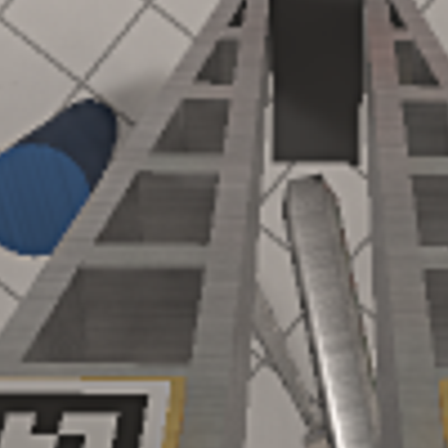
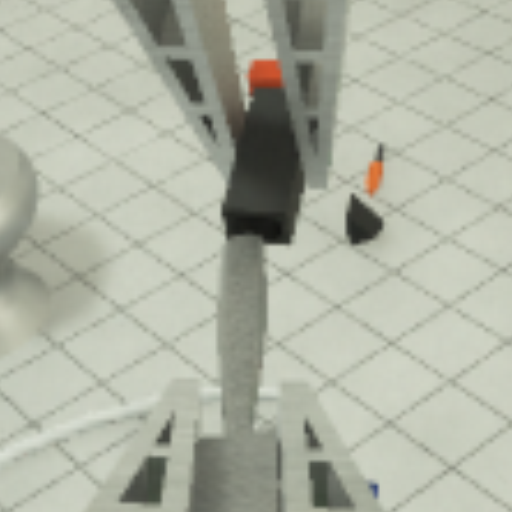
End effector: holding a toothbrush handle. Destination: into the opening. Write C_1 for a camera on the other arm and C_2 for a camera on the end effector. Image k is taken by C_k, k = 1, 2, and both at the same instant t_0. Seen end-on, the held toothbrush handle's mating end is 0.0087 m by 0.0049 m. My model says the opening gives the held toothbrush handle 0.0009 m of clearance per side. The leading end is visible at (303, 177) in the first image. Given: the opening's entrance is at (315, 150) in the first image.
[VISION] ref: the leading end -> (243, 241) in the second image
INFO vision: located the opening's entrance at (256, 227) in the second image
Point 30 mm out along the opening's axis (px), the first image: (313, 325)
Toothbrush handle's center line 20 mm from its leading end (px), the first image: (331, 311)
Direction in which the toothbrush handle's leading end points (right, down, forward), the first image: [-0.21, -0.96, 0.20]
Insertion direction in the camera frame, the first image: [0.01, -0.96, -0.29]
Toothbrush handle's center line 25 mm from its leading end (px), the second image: (242, 286)
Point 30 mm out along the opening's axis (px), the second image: (227, 346)
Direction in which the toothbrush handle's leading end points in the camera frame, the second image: [-0.01, -0.43, 0.90]
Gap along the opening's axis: 4.2 mm
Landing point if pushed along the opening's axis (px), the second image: (247, 226)
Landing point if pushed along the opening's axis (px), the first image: (304, 151)
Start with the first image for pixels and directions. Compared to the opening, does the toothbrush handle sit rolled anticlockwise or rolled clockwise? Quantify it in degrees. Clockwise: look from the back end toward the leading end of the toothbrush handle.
Can't tell exactly from this view: somewhere between 28 deg clockwise and 8 deg anticlockwise. A closer look or another angle would help.
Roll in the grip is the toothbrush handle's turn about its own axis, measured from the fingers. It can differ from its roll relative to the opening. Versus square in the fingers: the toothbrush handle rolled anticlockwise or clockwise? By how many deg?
Unclear from this view: somewhere between 16 deg clockwise and 19 deg anticlockwise. A closer look or another angle would help.
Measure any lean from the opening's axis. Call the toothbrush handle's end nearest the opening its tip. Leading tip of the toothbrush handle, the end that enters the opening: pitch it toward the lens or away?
Toward the lens
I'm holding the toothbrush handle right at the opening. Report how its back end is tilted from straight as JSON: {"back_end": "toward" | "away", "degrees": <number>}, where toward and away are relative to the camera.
{"back_end": "toward", "degrees": 29}
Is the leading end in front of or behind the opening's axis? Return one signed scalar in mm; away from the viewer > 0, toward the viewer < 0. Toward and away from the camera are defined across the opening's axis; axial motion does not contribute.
-0.4
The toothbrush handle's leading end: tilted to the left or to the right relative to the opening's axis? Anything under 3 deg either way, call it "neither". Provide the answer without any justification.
Left
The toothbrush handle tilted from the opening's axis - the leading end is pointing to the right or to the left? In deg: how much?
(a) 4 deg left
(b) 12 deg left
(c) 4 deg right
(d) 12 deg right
b
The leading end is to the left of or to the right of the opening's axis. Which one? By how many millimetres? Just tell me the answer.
Left, 1.7 mm
